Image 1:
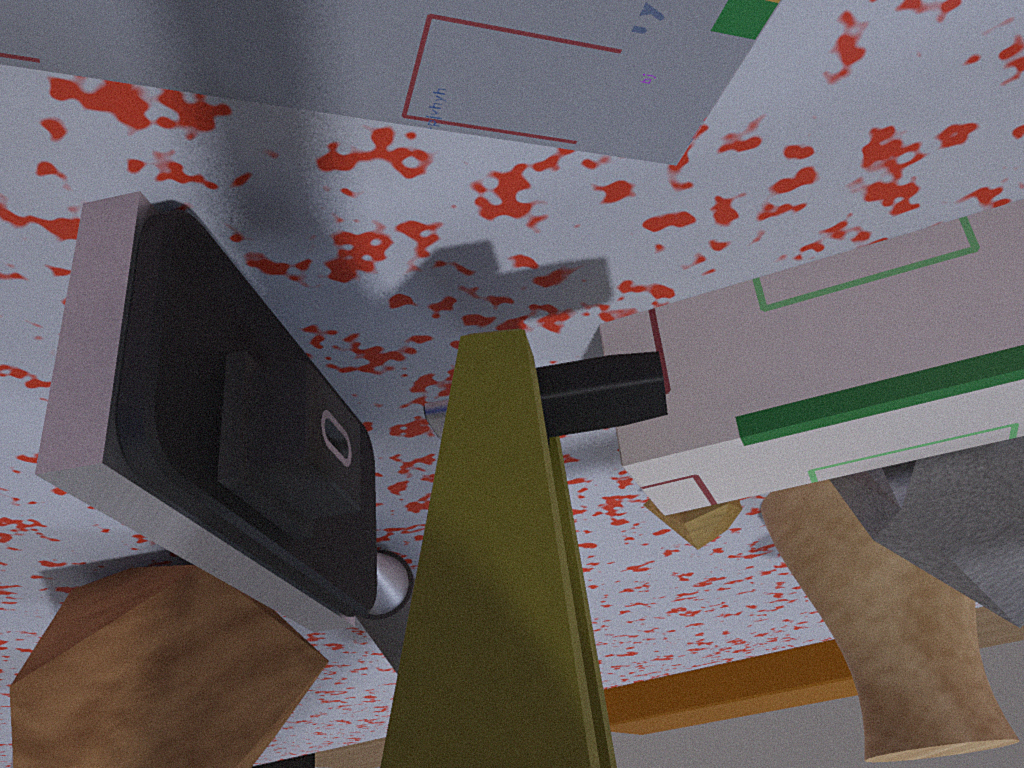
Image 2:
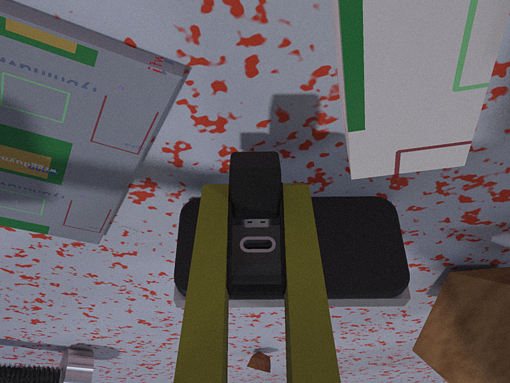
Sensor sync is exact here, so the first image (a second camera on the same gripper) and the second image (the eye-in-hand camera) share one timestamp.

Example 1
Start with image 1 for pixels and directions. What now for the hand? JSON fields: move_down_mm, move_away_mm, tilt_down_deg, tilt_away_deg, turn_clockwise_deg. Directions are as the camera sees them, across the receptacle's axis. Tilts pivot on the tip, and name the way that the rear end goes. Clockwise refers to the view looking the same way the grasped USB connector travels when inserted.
{"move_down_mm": 0.1, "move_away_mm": 0.3, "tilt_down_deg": 0, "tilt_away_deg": 1, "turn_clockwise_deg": 0}
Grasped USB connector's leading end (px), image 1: (431, 422)
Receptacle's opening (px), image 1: (336, 438)
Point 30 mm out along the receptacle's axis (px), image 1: (553, 402)
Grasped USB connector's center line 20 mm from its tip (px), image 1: (579, 397)
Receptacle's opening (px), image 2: (257, 244)
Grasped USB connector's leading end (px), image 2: (256, 223)
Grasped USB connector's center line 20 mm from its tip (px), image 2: (255, 185)
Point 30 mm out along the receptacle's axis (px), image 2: (257, 192)
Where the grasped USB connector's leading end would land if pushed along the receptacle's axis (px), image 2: (256, 244)
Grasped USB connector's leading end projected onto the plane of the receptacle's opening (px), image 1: (335, 438)

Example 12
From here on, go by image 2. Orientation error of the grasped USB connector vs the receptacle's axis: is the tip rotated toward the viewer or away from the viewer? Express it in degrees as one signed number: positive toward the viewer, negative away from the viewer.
-1
